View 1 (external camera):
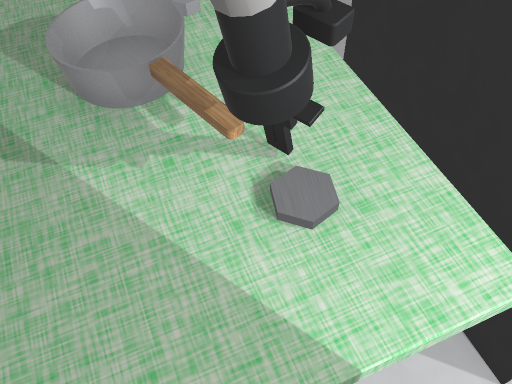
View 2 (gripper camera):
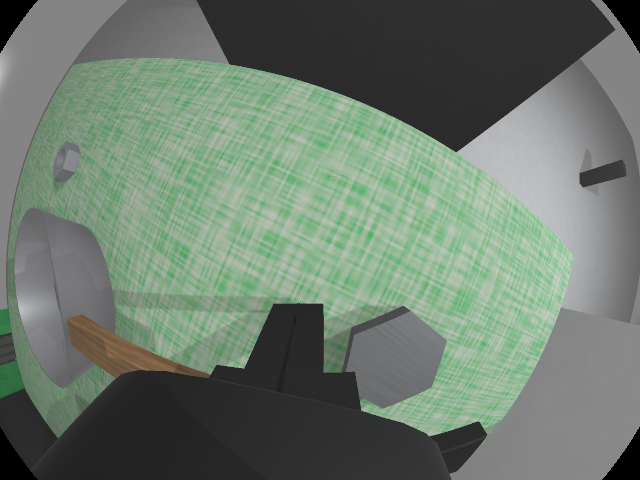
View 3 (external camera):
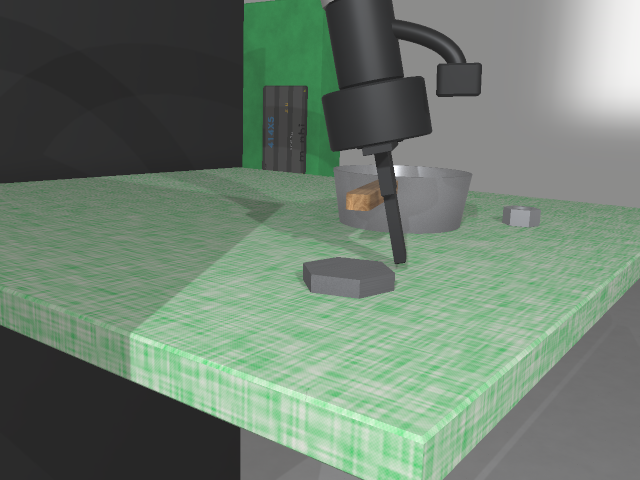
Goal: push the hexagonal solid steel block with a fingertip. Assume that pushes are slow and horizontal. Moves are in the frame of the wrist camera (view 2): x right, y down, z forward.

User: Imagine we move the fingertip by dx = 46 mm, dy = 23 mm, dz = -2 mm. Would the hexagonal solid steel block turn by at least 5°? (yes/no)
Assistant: yes

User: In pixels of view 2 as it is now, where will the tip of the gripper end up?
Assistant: (375, 343)

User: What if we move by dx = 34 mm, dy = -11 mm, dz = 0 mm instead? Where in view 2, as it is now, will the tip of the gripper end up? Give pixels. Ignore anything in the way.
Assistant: (357, 291)
